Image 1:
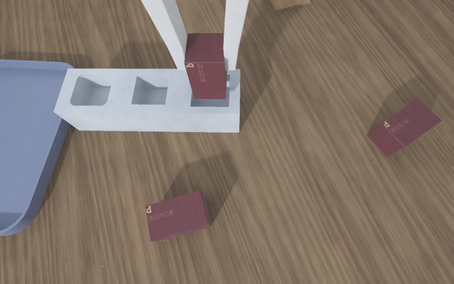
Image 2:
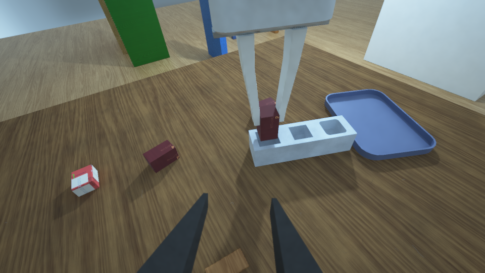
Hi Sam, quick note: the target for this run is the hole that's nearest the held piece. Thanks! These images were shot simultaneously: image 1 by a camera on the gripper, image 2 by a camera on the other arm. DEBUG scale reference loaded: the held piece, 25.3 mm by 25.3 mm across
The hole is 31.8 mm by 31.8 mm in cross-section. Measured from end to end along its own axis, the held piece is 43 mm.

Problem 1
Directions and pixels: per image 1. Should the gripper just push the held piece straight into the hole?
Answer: Yes. It's lined up and straight, so guide it straight in.
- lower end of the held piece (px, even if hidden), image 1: (211, 86)
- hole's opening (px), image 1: (210, 90)
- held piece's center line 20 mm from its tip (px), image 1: (208, 70)
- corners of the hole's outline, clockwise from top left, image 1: (193, 74), (230, 74), (229, 106), (190, 106)
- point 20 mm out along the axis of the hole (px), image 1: (208, 75)
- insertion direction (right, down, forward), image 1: [0.03, 0.38, 0.93]
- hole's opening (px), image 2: (267, 137)
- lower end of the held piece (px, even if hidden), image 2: (266, 134)
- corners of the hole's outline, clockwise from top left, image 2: (254, 132), (274, 128), (281, 143), (259, 146)
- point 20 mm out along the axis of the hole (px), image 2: (267, 127)
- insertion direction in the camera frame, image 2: [0.06, 0.71, 0.70]
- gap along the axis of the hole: 6.7 mm
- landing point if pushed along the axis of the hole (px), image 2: (266, 137)
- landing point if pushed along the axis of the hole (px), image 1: (211, 90)
